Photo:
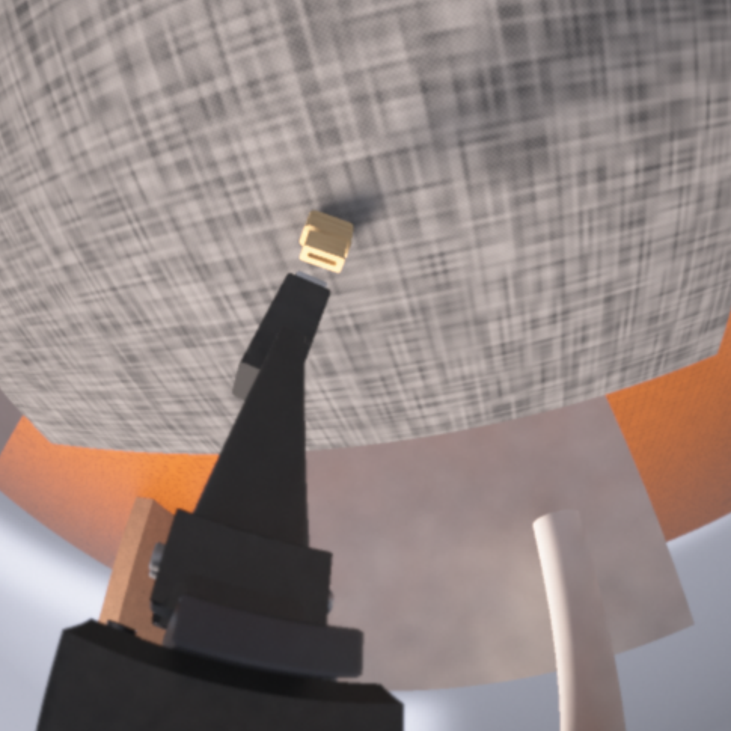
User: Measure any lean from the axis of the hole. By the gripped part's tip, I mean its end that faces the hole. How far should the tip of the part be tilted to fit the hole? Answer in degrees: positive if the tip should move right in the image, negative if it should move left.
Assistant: -7°
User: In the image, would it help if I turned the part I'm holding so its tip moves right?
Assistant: No
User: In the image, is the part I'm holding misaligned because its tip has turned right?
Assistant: Yes
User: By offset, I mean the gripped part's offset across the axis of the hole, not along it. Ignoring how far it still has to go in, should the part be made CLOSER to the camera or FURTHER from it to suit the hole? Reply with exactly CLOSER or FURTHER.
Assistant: FURTHER
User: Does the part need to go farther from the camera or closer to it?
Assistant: Farther from the camera, by 4 mm.
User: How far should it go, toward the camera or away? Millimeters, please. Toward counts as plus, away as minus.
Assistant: -4 mm
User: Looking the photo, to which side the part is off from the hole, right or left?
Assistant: Left
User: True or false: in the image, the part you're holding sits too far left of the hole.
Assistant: True
